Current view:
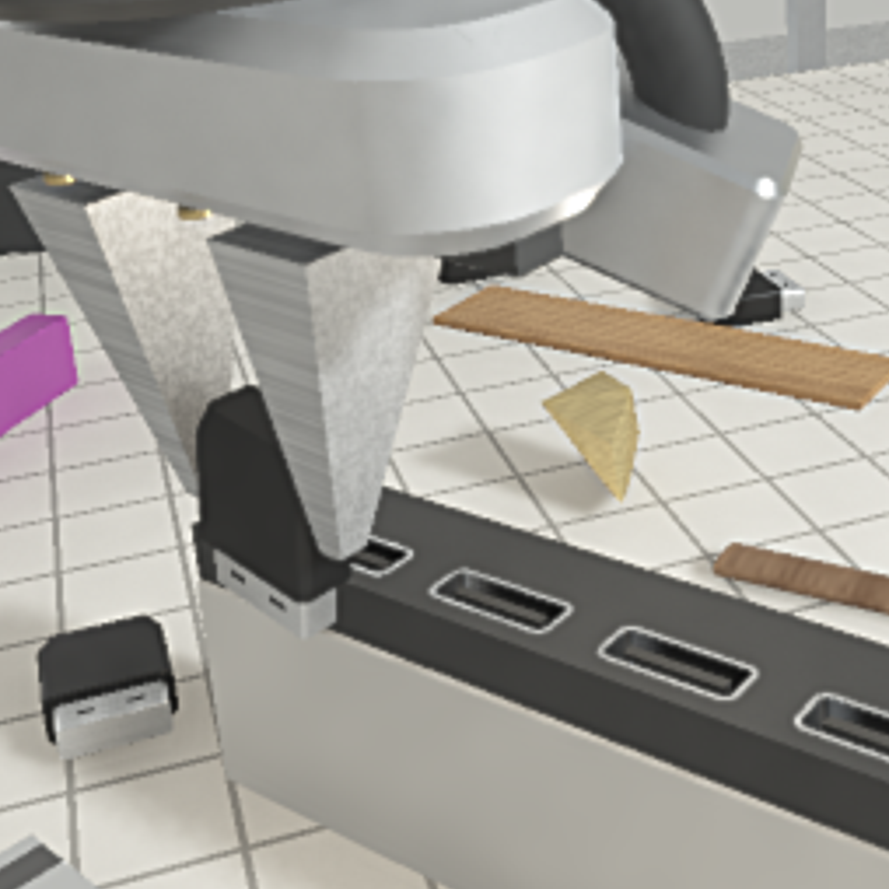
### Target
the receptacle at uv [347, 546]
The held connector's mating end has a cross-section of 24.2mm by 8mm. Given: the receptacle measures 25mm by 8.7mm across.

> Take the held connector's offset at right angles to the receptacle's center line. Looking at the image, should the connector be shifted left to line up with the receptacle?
No
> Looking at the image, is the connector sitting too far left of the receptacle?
Yes
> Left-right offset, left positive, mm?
14 mm
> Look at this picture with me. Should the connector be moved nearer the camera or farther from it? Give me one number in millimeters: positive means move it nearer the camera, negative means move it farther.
-20 mm
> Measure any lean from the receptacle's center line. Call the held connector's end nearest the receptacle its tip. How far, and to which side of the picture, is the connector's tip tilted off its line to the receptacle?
6° to the left
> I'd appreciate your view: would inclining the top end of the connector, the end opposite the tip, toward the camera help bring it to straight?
No
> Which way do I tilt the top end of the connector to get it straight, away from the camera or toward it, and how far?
Away from the camera, 8 degrees
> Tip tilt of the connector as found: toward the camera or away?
As found, the tip is tilted 8° away from the camera.
